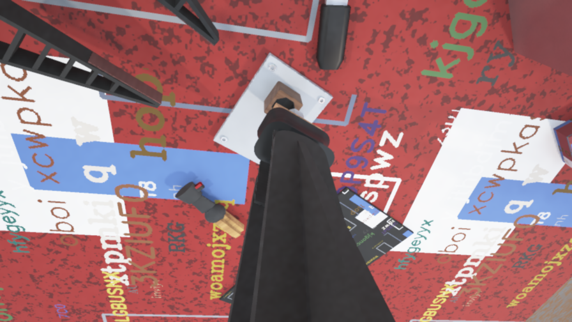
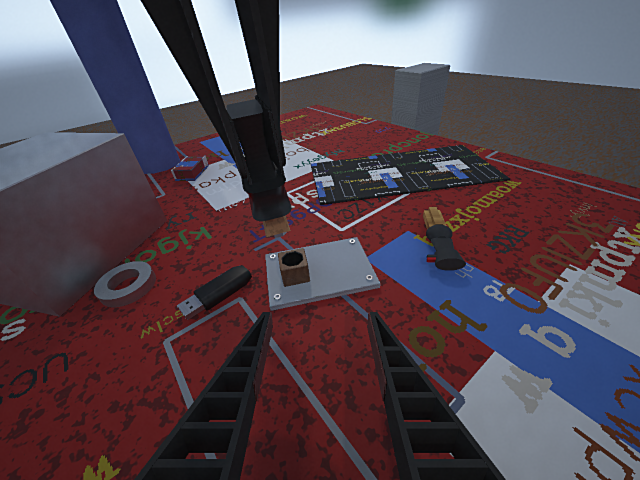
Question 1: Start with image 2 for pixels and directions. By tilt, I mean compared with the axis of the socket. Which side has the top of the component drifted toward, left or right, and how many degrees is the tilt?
Left, 2°
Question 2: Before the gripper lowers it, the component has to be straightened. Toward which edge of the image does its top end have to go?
Right
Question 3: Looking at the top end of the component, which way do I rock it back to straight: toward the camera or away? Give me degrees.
Away from the camera, 6°
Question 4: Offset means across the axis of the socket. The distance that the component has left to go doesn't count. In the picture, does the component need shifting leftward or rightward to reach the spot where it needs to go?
It needs shifting rightward.
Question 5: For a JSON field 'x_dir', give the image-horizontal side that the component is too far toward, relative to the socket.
left
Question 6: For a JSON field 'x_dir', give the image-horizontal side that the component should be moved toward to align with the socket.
right
